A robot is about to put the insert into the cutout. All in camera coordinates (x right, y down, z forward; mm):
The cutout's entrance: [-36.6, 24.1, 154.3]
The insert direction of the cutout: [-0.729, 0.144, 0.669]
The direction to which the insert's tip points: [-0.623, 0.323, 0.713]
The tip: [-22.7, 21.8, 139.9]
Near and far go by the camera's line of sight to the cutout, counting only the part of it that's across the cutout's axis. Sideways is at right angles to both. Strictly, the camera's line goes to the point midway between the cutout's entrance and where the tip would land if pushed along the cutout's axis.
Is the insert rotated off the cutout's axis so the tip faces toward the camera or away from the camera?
Away
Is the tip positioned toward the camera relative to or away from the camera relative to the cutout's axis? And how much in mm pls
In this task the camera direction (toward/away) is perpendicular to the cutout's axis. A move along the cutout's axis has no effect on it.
1.2 mm toward
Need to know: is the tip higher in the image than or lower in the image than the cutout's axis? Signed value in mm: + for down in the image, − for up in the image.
0.7
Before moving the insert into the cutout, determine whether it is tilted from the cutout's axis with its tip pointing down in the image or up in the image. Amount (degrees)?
10 degrees down
